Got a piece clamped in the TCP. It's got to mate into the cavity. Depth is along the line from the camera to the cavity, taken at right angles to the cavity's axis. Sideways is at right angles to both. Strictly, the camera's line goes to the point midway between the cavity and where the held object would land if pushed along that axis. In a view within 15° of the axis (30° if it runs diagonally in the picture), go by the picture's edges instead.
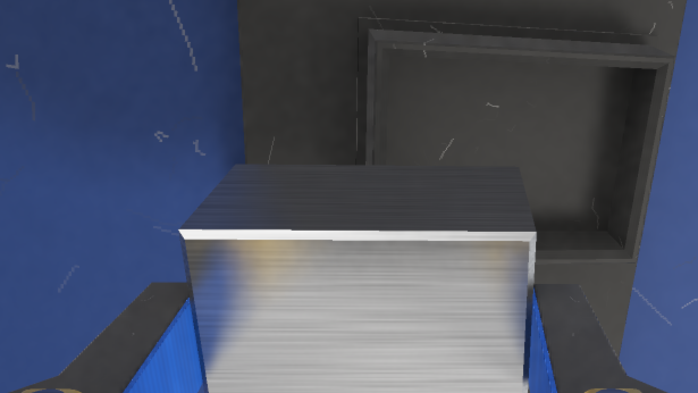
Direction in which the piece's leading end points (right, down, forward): [-0.03, -0.45, 0.89]
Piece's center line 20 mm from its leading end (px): (372, 301)
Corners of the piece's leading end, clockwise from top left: (243, 168), (512, 170), (506, 329), (262, 328)
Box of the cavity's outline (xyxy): [384, 57, 660, 254]
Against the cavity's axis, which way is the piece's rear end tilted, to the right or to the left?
Left
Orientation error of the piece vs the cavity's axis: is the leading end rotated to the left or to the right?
Right
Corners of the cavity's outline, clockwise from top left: (390, 57), (660, 70), (627, 252), (384, 254)
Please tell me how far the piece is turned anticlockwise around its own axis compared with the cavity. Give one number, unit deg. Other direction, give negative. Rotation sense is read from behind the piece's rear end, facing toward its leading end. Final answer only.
4
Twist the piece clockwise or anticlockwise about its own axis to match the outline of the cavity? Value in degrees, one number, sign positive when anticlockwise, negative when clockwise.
-4
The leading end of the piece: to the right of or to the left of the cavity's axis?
Left
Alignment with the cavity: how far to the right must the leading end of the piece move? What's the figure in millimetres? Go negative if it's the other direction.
31.7
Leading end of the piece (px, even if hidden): (382, 253)
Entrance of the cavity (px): (519, 164)
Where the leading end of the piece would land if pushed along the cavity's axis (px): (369, 206)
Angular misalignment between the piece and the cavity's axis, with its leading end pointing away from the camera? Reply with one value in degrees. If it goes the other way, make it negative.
6
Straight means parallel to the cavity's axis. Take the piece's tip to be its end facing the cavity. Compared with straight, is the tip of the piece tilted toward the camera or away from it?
The tip is tilted 6° away from the camera.
